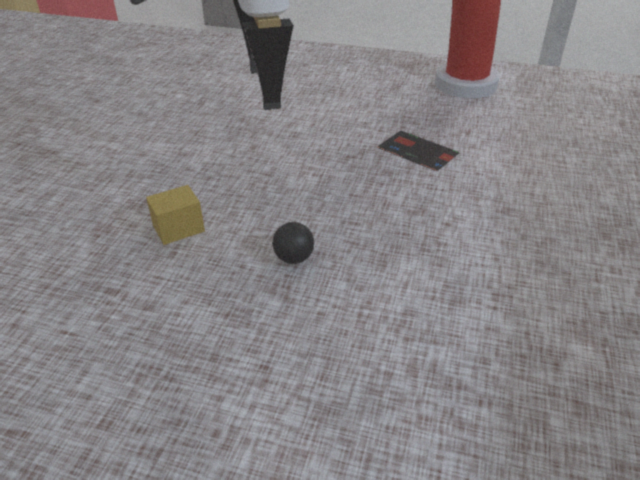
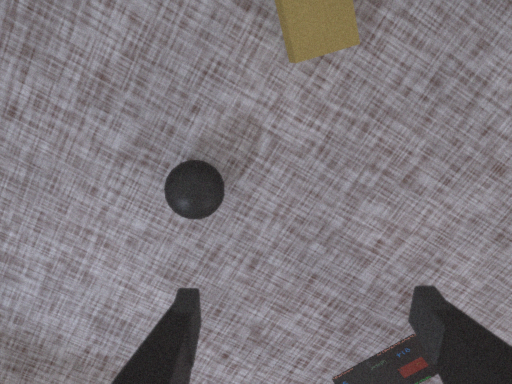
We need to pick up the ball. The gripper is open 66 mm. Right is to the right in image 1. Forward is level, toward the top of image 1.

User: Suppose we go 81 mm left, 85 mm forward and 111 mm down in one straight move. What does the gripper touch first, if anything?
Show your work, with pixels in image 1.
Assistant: Path of the gripper's tip: (265, 88) to (203, 150)
Height above the table: 149 mm to 38 mm
Nothing is in the way.
Answer: Nothing
